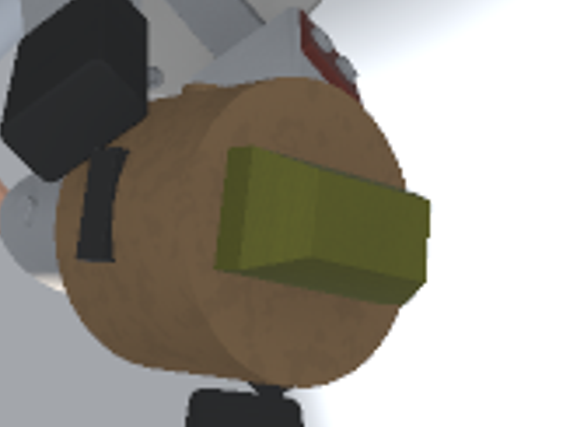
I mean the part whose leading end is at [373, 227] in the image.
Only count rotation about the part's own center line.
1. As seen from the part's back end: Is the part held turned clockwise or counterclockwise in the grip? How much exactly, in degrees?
Clockwise, 29 deg
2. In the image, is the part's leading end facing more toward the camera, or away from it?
Toward
